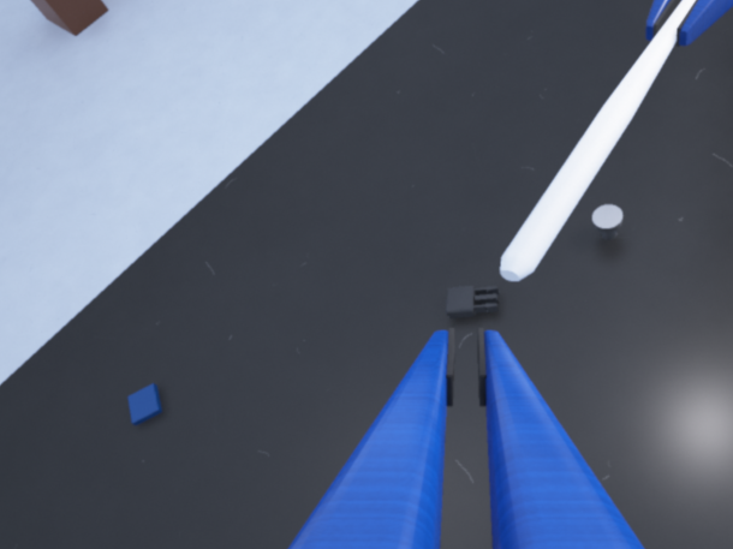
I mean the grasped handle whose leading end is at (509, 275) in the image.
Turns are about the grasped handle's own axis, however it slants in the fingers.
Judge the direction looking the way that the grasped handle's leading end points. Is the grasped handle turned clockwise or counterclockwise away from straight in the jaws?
Clockwise
